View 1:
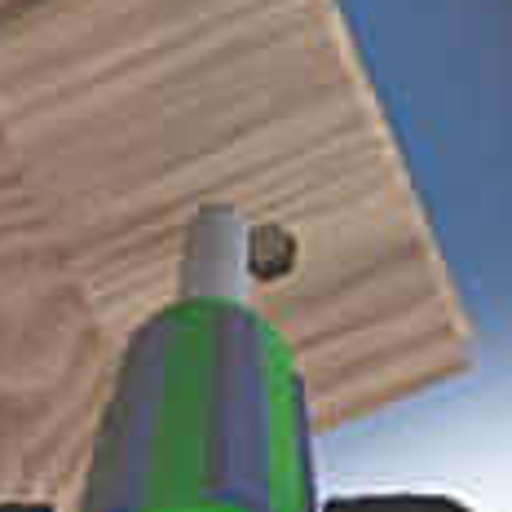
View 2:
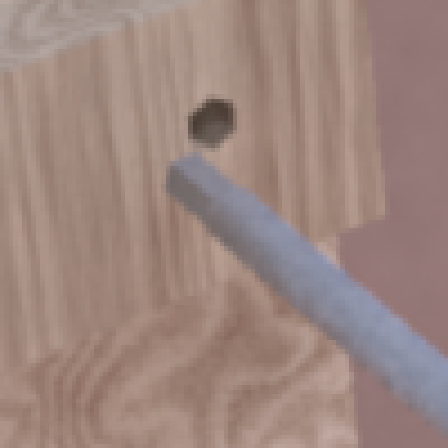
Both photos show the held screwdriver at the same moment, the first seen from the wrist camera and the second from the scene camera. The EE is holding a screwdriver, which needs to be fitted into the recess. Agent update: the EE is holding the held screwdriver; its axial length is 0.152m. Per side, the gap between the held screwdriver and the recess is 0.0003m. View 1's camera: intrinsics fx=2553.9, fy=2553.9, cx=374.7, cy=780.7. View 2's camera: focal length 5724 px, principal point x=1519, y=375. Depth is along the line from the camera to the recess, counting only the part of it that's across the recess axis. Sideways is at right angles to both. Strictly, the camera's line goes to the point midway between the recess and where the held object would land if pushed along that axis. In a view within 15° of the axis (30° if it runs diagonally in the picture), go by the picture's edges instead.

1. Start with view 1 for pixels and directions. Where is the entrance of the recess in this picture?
x=266, y=252

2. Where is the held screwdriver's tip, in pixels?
x=216, y=228

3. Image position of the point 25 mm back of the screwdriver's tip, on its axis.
x=214, y=264

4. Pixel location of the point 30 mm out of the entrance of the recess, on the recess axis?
x=285, y=331

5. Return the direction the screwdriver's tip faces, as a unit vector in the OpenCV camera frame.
[-0.05, -0.34, 0.94]

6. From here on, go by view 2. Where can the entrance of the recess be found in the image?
x=211, y=124

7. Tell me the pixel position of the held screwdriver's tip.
x=187, y=176

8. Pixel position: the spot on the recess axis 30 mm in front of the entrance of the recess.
x=372, y=223

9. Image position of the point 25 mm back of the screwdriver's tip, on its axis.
x=296, y=270

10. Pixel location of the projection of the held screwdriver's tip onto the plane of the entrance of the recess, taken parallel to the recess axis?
x=176, y=169

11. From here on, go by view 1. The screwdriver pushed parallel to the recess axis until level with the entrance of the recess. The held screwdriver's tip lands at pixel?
x=215, y=223

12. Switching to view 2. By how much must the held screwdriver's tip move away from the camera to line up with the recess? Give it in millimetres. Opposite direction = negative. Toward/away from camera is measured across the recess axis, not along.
1

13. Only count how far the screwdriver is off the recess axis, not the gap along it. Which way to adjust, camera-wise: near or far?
Far.

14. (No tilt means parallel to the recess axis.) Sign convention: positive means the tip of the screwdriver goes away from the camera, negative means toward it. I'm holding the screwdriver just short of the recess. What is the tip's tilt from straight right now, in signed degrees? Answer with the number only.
4.6

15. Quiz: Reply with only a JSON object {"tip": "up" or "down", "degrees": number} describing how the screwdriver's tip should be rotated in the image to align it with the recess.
{"tip": "down", "degrees": 5.1}

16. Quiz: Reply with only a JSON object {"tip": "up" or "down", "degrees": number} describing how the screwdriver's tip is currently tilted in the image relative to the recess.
{"tip": "up", "degrees": 5.1}

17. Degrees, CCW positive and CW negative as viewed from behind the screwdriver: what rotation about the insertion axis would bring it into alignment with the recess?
23.5°

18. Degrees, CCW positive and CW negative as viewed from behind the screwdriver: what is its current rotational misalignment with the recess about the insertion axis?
-23.5°

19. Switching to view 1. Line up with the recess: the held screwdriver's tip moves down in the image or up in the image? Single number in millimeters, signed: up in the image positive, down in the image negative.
-3
